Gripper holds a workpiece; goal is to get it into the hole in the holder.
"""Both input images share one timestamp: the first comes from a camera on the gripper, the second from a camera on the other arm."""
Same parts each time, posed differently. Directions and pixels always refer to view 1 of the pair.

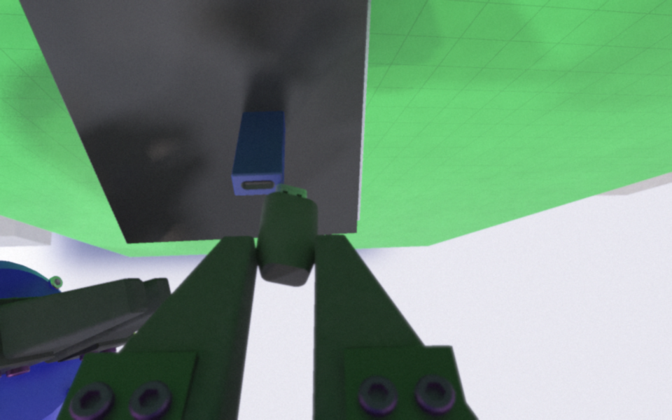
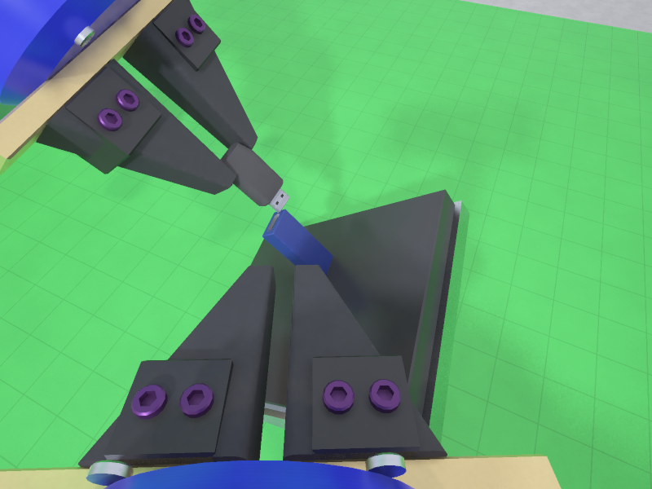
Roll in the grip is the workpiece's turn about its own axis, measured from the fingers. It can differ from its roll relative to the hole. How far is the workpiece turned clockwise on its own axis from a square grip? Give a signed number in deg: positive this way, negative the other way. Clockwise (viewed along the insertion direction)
19
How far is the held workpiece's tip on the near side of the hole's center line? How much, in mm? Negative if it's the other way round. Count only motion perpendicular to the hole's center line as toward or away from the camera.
-0.5
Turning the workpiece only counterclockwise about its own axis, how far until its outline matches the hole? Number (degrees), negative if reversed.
19
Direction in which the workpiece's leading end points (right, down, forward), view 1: [-0.03, -0.66, 0.75]

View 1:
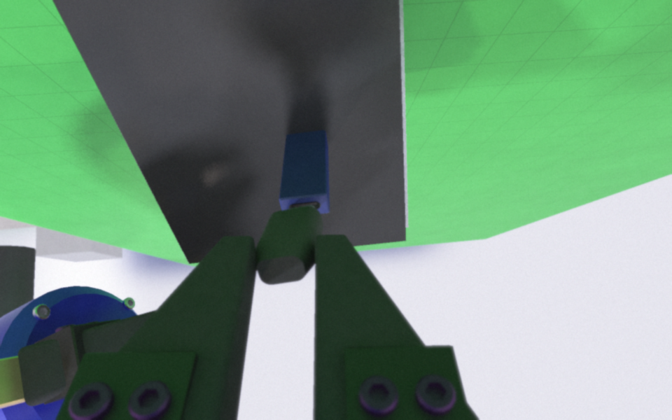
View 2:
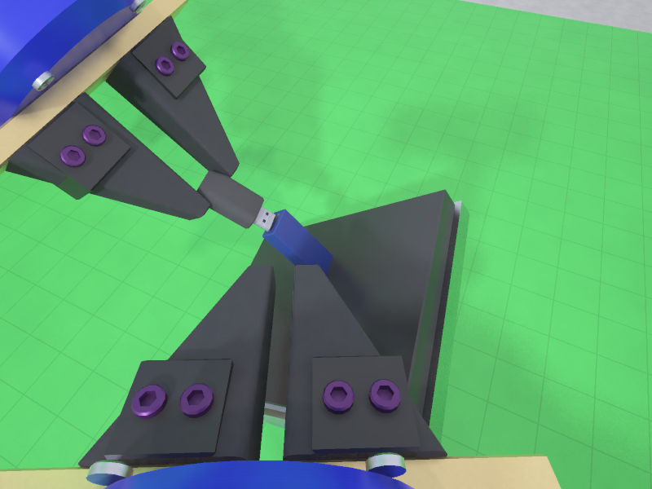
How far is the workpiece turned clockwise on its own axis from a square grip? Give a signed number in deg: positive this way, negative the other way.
-12
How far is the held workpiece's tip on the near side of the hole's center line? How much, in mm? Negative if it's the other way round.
-0.8
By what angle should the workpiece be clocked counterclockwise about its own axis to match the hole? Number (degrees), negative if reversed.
-5
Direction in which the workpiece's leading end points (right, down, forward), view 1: [0.07, -0.43, 0.90]

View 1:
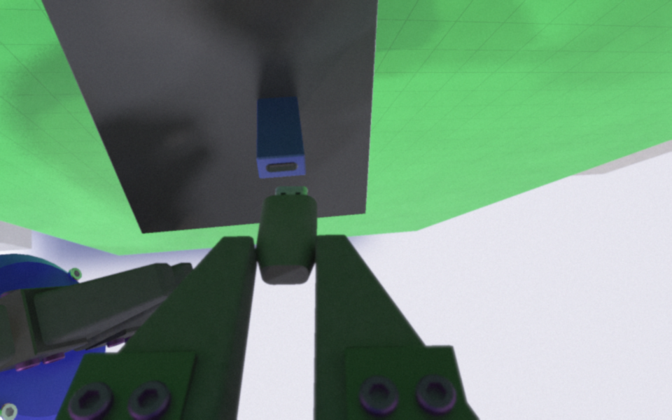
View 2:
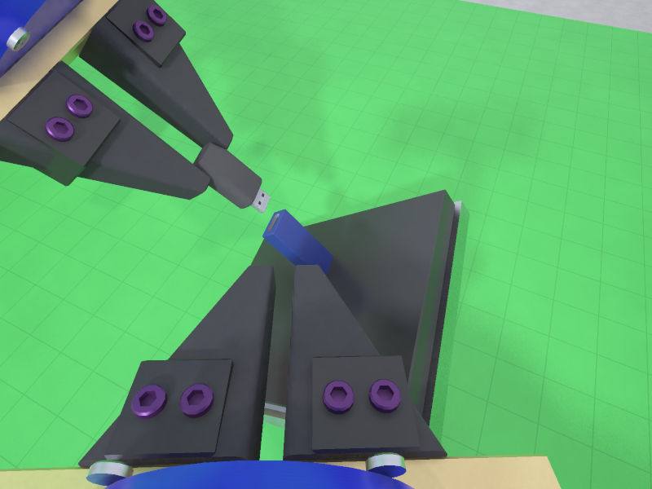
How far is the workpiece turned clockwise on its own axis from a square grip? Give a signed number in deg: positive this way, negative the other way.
0
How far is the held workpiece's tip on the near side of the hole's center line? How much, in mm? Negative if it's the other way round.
-1.9
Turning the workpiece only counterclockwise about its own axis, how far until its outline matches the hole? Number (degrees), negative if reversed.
1
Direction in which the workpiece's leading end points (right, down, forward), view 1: [-0.03, -0.66, 0.75]

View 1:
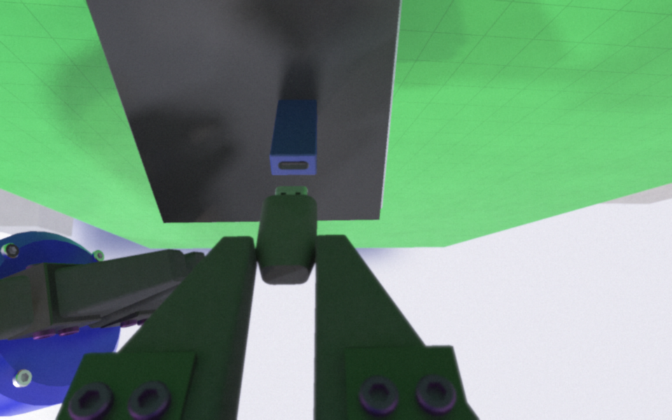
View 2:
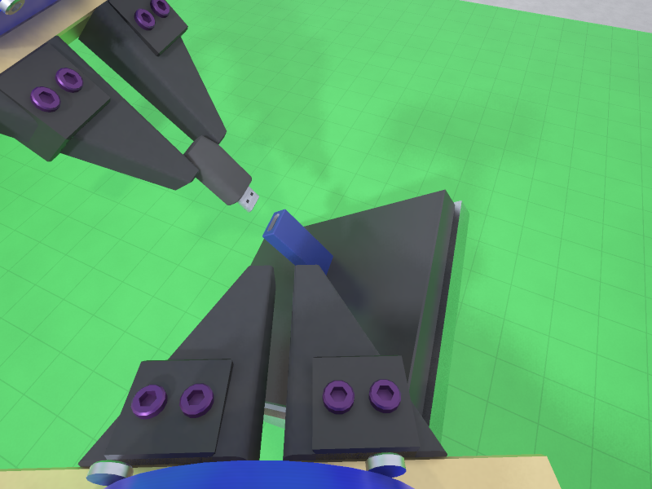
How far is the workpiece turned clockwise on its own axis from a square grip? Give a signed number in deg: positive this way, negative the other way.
0
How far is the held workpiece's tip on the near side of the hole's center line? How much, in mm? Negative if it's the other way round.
0.0
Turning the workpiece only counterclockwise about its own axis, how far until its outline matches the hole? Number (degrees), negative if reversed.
0
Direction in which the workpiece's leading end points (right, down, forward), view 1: [-0.03, -0.66, 0.75]

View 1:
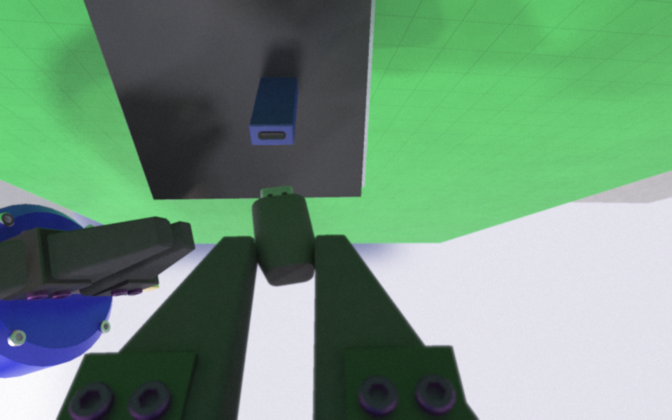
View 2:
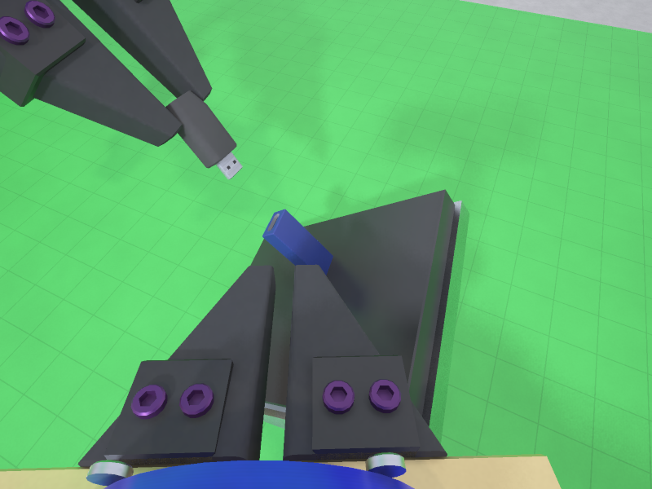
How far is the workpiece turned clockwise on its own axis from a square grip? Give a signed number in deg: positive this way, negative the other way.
0
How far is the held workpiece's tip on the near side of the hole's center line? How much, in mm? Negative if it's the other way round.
-1.4
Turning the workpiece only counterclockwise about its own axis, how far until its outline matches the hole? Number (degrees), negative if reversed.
0
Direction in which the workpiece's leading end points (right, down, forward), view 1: [-0.20, -0.65, 0.73]
